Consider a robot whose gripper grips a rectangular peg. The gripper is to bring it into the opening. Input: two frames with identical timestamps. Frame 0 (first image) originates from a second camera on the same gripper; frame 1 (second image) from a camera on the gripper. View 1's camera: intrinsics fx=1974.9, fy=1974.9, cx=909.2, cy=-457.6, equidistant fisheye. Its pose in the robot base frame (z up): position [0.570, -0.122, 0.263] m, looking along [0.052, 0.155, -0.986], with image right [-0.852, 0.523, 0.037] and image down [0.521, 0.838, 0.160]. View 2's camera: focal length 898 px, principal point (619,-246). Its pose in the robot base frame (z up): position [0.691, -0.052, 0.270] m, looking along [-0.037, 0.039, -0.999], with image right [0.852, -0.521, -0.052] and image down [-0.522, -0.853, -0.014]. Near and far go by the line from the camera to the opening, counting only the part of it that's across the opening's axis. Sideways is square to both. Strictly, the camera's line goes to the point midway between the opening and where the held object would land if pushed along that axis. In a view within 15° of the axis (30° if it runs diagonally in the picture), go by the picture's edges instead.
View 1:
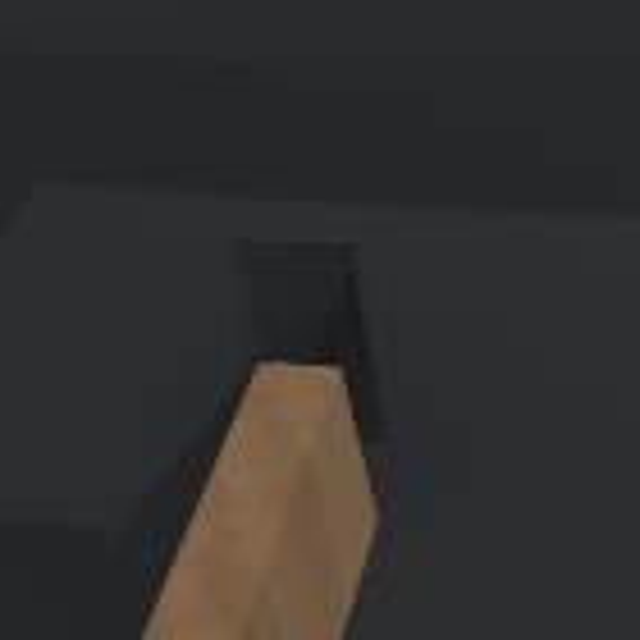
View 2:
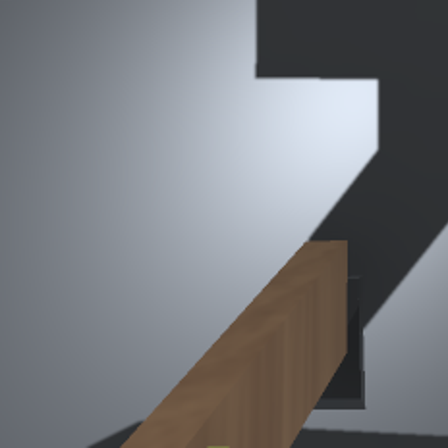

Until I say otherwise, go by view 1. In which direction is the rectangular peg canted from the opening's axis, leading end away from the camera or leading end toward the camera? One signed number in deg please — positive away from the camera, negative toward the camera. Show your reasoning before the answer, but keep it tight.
If it were straight, the rectangular peg would be seen about 38° from end-on
It's seen about 46° from end-on
Its back end leans 46 - 38 = 8° away from the camera, so its leading end points toward the camera
=> -8

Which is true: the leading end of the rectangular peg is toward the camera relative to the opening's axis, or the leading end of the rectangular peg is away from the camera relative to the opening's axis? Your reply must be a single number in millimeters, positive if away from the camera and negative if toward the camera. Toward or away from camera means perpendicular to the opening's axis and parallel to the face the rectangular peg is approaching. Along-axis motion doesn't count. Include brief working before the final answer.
View 1: leading end at (319,443), opening at (308,351)
View 2: leading end at (325,297), opening at (329,342)
Let g be the gap along the axis, d the offset away from view 1's camera, and s the offset to the right in view 1
s ≈ 2.5 mm
In view 1 it looks 4.6 mm out along the axis: 0.59 g + 0.81 d - 0.02 s = 4.6
In view 2 it looks -3.3 mm out along the axis: 0.6 g - 0.8 d + 0.07 s = -3.3
Solving: g = 0.9 mm, d = 5.1 mm
=> 5.1

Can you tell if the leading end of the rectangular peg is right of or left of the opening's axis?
right

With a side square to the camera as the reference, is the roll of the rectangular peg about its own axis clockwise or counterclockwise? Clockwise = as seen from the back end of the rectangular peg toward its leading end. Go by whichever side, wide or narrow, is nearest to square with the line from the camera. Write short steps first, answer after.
Across its leading end, its midline runs from (280,441) to (359,446)
Square to the camera, that would run from (280,428) to (359,459)
So it's rolled about 25° counterclockwise
=> counterclockwise
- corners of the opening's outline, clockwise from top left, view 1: (234,246), (346,249), (381,451), (274,446)
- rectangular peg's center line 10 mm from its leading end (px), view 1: (274,566)
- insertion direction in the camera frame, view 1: [-0.04, -0.16, 0.99]
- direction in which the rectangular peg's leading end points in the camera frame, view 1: [0.00, -0.28, 0.96]
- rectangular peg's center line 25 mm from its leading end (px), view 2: (223,436)
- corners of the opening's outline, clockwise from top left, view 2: (300,282), (356,282), (359,403), (303,402)
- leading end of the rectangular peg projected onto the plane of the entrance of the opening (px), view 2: (329,292)
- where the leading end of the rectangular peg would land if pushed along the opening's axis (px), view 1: (323,434)

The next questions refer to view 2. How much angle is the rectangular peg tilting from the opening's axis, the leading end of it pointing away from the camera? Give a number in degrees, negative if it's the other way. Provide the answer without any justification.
7

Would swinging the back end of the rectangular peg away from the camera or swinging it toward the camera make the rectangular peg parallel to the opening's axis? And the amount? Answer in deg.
away, 7°
